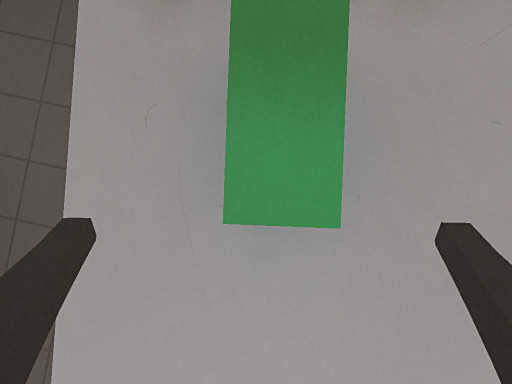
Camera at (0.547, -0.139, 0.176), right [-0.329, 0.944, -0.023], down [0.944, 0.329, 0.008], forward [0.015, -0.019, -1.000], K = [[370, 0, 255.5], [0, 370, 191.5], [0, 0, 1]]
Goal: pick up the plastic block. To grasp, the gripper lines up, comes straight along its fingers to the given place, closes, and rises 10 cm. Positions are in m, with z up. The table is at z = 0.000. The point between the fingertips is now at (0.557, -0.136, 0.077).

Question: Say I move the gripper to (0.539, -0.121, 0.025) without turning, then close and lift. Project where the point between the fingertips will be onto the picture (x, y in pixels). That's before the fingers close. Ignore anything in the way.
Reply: (313, 186)

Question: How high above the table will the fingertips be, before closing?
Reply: 0.025 m

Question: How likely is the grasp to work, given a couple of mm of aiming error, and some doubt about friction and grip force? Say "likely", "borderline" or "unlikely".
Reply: likely
